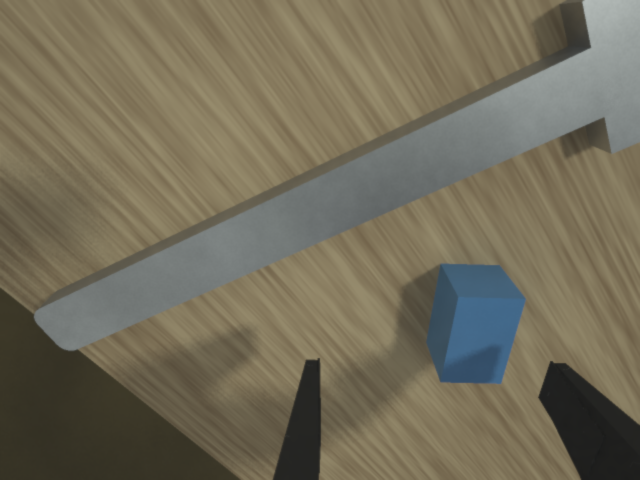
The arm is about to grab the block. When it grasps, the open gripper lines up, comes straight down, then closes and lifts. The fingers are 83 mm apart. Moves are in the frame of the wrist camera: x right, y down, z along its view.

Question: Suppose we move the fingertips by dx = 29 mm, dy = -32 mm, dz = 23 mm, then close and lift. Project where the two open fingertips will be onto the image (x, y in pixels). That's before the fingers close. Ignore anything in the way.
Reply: (388, 282) and (583, 285)

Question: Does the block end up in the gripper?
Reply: Yes.
